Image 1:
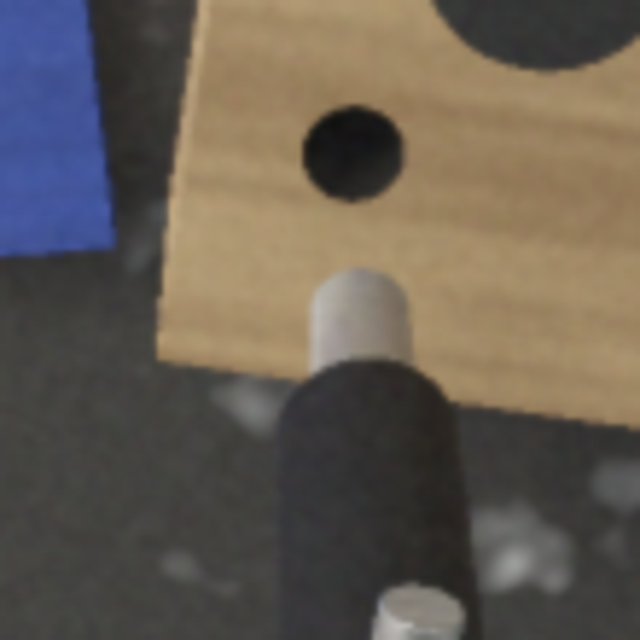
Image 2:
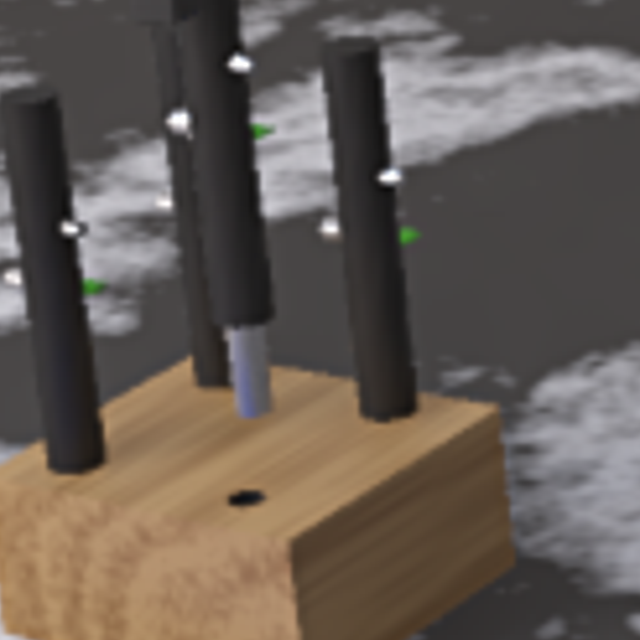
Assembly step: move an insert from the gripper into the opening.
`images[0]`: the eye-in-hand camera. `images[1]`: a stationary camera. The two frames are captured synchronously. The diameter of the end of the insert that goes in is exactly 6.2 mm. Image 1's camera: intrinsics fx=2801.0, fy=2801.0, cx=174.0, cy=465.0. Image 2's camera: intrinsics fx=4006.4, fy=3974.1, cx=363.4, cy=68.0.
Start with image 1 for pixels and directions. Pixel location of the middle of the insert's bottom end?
[360, 311]

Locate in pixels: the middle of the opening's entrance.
[353, 154]

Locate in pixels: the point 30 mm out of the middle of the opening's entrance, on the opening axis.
[365, 356]

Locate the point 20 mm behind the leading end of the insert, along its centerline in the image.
[369, 467]

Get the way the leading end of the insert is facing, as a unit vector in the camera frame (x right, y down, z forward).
[0.03, -0.48, 0.88]

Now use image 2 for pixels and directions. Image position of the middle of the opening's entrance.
[246, 498]

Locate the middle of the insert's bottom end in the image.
[255, 410]

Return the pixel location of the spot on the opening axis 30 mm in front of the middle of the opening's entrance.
[225, 332]

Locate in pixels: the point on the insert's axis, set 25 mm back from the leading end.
[238, 269]

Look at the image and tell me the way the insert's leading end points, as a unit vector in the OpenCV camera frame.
[0.10, 0.95, 0.30]

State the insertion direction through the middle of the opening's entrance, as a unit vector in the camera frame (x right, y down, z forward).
[0.10, 0.95, 0.30]

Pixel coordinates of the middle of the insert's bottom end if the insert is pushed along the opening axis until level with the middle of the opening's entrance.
[266, 500]

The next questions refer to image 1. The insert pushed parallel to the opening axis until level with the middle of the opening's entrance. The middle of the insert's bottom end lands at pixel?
[354, 206]

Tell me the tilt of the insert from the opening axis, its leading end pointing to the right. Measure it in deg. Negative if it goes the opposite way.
0

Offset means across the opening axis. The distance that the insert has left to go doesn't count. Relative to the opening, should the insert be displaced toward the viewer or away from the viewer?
Toward the viewer

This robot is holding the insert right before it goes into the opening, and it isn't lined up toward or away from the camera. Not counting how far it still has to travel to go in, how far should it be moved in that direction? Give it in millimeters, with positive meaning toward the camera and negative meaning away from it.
+3.8 mm

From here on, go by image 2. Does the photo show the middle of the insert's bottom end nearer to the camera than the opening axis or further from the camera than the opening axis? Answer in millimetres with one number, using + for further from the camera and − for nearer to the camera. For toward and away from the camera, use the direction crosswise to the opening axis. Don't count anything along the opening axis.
-1.9

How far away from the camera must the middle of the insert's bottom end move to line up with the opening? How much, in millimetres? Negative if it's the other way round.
1.9
